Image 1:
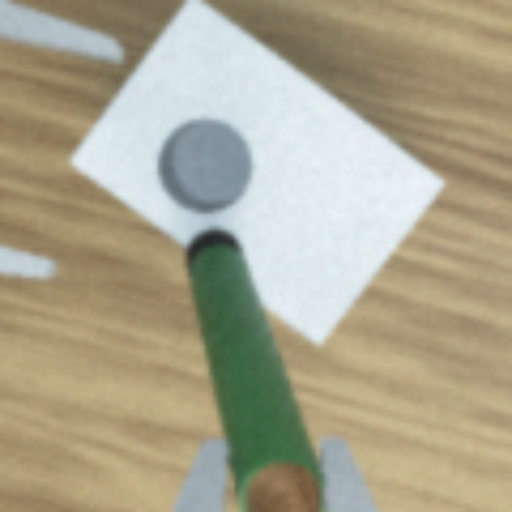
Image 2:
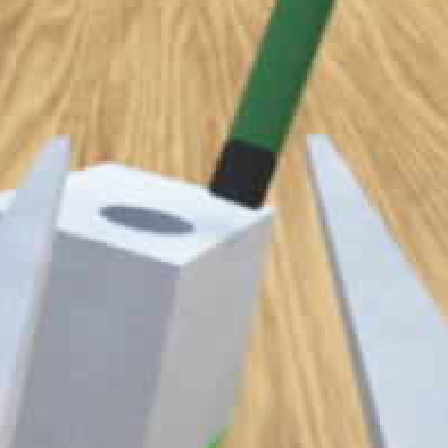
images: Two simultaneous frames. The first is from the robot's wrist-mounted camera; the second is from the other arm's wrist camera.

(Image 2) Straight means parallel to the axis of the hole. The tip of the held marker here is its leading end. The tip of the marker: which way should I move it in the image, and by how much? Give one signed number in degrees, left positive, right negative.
-8.4°

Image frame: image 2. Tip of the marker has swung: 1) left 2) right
1

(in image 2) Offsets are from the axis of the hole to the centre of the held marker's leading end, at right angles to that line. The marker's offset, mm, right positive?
16 mm

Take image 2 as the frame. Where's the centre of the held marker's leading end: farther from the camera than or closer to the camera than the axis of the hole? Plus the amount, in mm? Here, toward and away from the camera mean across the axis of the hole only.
farther, 8 mm

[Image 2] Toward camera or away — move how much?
8 mm toward the camera.

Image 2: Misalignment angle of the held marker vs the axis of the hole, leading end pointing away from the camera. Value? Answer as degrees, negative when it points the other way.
-12.6

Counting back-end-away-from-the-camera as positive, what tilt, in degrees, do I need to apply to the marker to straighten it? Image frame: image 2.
-12.6 degrees

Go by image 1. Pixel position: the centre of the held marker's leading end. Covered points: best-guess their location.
(213, 255)

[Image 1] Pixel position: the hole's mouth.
(205, 165)

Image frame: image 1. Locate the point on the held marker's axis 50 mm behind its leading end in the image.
(239, 346)

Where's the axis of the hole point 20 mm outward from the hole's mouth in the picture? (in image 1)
(197, 169)

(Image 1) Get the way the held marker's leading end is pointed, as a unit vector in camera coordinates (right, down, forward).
[-0.11, -0.44, 0.89]

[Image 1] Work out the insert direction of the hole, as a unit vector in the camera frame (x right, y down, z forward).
[0.05, -0.25, 0.97]

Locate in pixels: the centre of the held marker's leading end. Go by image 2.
(232, 203)

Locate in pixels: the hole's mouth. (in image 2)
(146, 219)

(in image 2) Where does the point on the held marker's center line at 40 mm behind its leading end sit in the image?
(298, 21)

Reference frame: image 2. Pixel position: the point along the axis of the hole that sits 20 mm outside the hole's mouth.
(165, 122)

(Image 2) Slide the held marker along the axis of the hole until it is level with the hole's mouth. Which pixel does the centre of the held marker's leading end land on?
(228, 226)

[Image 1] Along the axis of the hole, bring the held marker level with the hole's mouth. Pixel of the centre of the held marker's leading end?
(215, 252)
